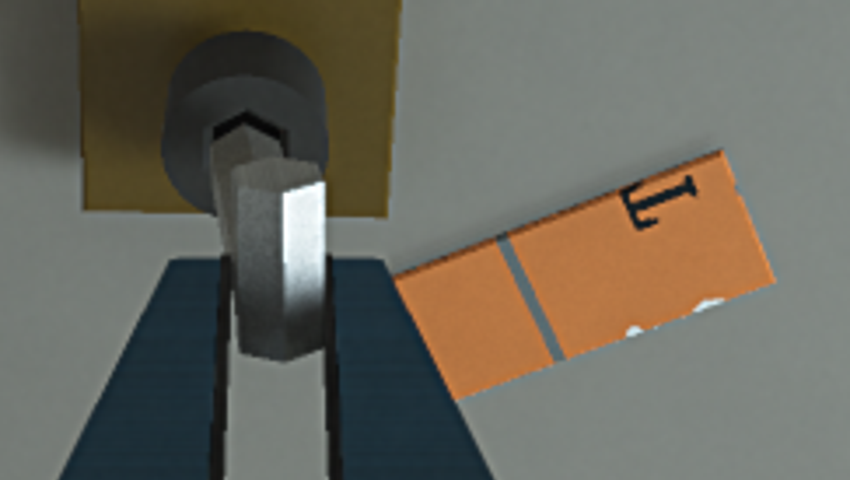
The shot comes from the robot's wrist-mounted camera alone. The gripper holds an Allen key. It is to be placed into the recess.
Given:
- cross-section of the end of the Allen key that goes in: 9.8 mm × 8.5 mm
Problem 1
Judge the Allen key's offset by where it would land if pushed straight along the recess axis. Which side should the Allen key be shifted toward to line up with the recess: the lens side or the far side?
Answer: the far side

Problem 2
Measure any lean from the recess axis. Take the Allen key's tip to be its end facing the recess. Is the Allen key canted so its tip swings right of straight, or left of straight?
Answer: Left

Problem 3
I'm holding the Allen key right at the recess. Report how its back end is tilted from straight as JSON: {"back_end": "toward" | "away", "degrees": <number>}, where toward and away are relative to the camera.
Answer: {"back_end": "toward", "degrees": 9}
